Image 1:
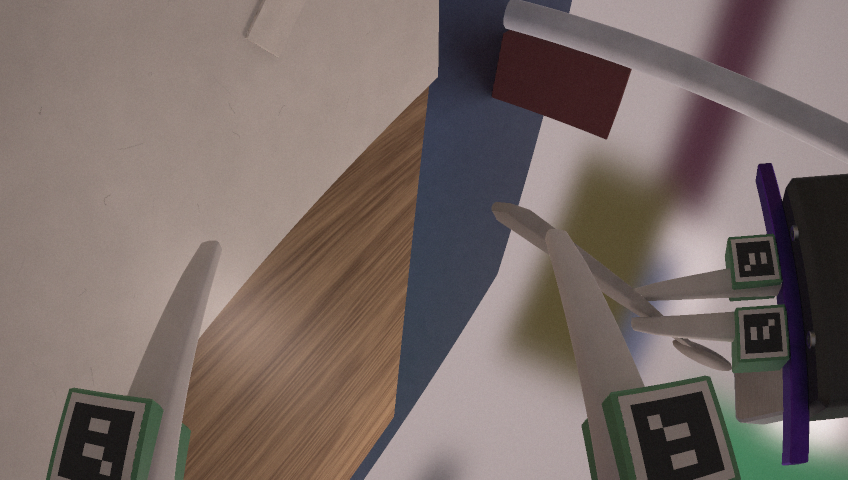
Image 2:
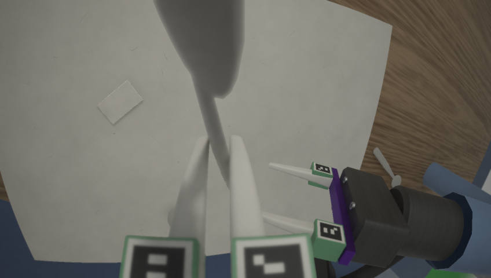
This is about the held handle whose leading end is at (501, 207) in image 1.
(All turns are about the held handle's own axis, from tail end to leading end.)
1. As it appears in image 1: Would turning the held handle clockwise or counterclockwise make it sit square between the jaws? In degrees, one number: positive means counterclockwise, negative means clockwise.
25
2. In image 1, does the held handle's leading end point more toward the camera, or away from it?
Toward
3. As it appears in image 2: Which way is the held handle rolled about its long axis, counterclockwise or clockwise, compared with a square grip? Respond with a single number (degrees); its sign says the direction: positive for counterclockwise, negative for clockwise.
25
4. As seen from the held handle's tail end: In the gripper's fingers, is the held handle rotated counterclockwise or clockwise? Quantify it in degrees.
Counterclockwise, 25 deg
